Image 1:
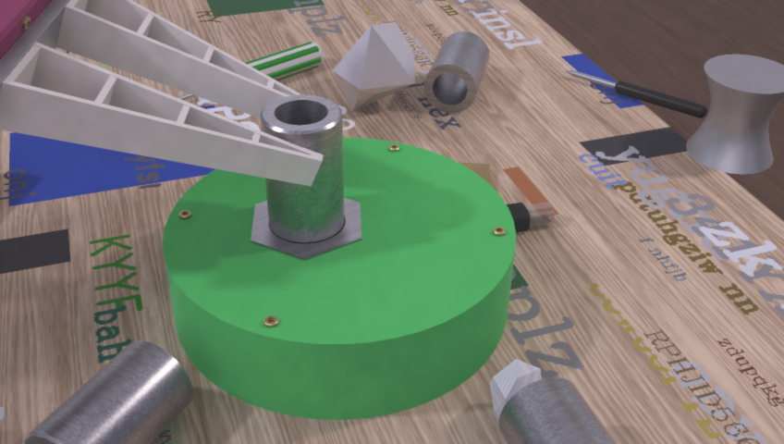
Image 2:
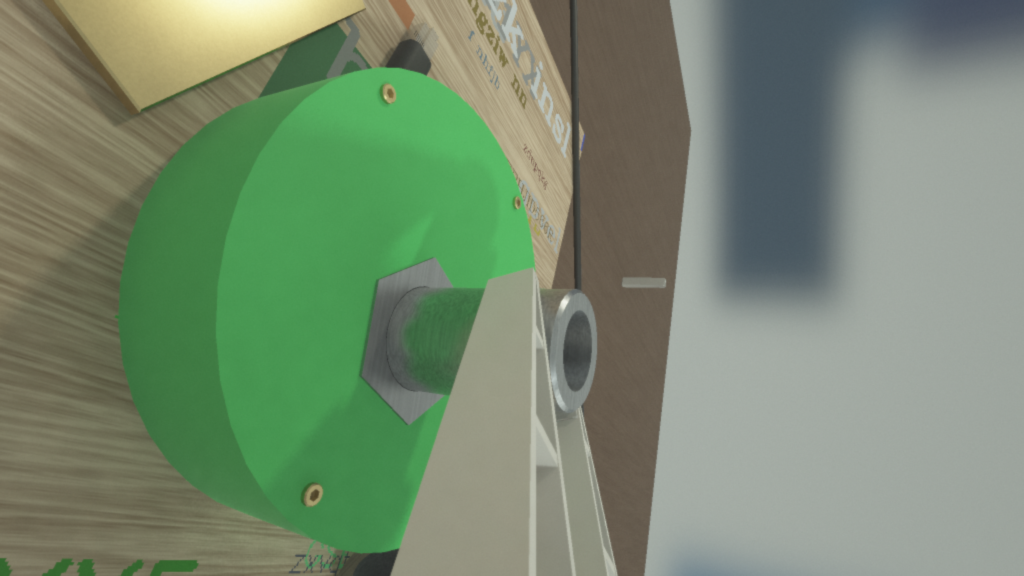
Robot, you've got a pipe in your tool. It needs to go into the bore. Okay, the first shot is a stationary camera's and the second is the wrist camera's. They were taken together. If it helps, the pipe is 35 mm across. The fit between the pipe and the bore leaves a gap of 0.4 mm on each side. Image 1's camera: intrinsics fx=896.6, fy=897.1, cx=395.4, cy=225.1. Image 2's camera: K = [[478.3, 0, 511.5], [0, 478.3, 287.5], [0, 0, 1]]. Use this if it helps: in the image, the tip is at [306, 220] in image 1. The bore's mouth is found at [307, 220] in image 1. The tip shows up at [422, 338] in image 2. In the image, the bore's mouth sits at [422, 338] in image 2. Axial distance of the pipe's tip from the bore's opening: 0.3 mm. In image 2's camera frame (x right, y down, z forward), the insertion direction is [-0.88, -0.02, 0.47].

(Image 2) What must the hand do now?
It's lined up and straight, so push it straight in.
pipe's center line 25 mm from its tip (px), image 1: [304, 174]
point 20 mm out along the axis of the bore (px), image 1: [305, 184]
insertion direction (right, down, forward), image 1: [-0.02, 0.82, 0.58]
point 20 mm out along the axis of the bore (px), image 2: [471, 342]
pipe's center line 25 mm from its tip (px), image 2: [485, 343]
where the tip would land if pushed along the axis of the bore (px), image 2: [422, 338]
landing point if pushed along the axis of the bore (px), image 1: [306, 220]
